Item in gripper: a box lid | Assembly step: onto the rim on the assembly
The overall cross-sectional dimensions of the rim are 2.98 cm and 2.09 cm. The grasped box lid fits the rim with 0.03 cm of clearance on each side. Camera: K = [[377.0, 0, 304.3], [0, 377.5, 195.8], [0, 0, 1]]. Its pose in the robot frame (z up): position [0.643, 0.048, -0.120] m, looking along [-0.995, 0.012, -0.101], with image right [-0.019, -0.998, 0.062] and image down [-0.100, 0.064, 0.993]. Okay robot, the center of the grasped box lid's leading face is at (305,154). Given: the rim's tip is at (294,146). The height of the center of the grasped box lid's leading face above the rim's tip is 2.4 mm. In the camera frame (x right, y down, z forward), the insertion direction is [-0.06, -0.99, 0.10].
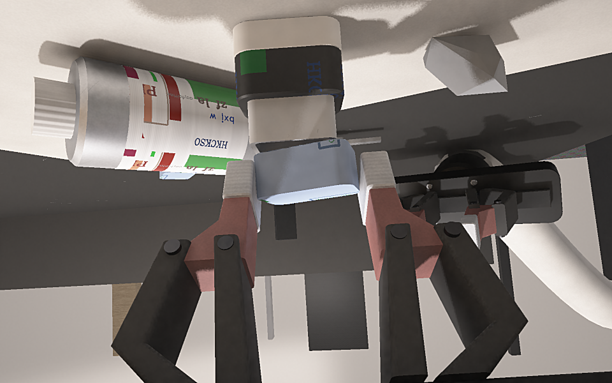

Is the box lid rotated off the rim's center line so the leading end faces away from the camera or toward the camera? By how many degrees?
3° away

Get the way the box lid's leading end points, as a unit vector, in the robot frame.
[-0.05, 0.04, -1.00]

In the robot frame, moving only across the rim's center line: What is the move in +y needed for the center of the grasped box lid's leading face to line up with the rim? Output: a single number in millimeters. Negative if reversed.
3.9

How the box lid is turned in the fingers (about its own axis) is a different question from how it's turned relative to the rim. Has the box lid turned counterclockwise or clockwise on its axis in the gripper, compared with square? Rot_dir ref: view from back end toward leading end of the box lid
counterclockwise

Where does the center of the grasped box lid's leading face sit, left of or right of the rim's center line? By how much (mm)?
4.0 mm right

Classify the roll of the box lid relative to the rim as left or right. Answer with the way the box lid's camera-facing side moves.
left

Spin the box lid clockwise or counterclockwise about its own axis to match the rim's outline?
clockwise

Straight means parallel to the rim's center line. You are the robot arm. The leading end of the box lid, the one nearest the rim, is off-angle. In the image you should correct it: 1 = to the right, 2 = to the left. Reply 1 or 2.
1

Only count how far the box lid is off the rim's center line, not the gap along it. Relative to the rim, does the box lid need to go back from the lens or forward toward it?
Forward toward the lens, 2.4 mm.

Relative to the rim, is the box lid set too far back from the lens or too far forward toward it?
Too far back from the lens, 2.4 mm.

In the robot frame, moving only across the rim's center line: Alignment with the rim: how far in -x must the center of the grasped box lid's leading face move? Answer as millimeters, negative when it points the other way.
-2.5

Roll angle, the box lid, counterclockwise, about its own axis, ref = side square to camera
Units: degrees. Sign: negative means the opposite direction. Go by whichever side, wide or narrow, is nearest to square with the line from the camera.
14

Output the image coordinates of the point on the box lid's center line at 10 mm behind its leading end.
(308,181)

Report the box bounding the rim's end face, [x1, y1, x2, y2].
[248, 136, 337, 155]

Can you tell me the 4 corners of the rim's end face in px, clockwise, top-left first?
(248,142), (337,136), (333,150), (257,155)

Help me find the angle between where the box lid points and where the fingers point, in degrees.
32

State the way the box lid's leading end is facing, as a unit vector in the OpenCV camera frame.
[-0.11, -0.98, 0.16]

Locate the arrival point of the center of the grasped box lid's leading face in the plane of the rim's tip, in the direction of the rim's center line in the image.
(305,147)
